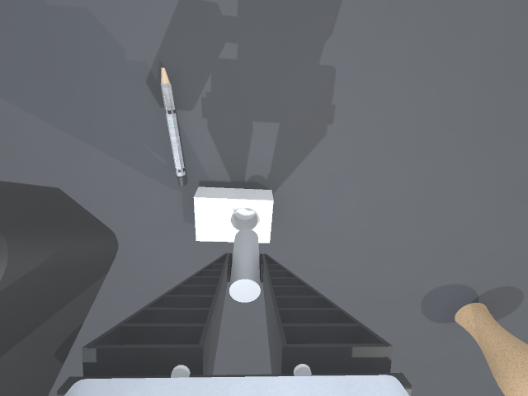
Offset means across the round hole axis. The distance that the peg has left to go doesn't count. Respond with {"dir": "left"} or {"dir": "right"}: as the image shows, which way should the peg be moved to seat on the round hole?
{"dir": "left"}
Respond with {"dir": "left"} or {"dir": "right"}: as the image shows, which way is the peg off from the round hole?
{"dir": "right"}
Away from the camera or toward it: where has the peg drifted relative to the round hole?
Away from it
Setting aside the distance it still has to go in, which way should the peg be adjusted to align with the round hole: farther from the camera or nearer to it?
Nearer
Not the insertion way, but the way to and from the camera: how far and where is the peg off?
3.4 mm too far from the camera
